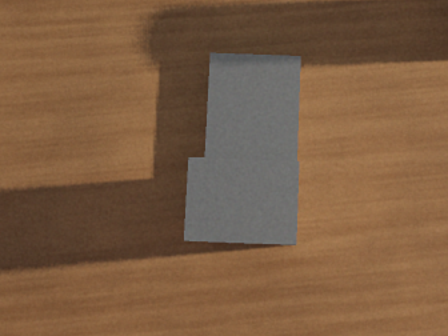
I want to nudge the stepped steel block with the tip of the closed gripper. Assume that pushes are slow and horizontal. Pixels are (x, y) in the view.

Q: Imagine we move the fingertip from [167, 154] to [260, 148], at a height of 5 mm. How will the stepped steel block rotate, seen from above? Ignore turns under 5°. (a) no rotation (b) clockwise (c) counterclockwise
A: b
